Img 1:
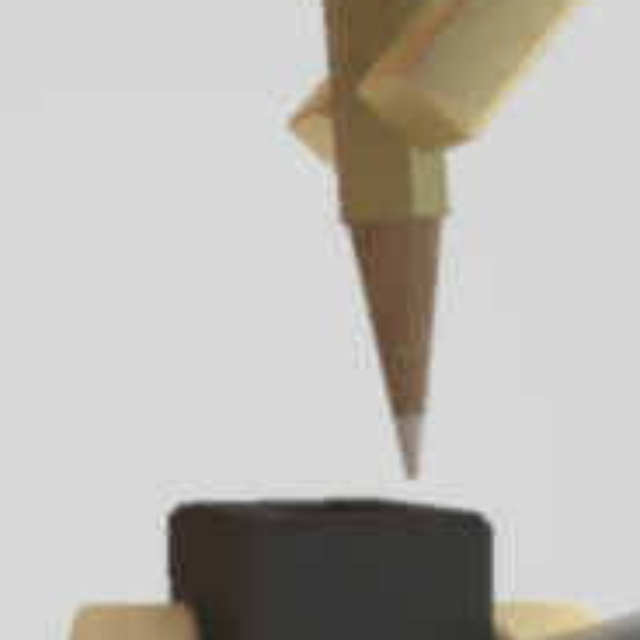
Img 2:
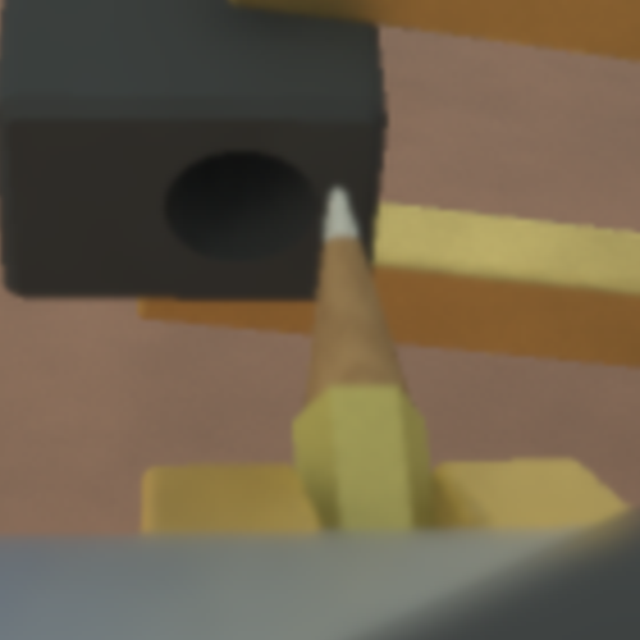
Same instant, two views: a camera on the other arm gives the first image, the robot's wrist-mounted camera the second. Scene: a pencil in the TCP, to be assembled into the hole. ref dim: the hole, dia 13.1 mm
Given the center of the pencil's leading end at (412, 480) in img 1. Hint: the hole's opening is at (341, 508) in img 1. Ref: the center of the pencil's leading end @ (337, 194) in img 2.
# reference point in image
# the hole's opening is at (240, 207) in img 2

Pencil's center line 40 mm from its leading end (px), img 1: (380, 43)
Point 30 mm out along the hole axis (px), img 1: (335, 192)
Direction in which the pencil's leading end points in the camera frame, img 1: [0.07, 0.99, 0.07]
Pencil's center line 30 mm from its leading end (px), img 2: (365, 490)
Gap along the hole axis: 2.9 mm
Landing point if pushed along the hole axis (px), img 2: (335, 170)
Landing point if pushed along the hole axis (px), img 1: (412, 511)
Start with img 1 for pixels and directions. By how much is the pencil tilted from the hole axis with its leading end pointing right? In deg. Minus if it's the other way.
3
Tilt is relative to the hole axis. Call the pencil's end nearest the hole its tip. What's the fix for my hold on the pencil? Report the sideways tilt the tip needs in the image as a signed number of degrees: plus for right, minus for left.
-3°
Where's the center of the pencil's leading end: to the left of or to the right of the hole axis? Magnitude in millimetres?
Right, 6.7 mm
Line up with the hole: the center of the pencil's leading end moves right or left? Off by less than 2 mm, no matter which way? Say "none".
Left
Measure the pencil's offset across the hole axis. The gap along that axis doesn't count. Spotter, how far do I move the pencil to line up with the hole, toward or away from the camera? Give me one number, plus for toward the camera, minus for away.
-6.0 mm
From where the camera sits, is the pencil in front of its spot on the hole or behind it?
in front
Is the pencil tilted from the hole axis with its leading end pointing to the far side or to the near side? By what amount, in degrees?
Far side, 3 deg
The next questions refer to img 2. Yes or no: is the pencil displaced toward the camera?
Yes
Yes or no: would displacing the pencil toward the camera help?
No
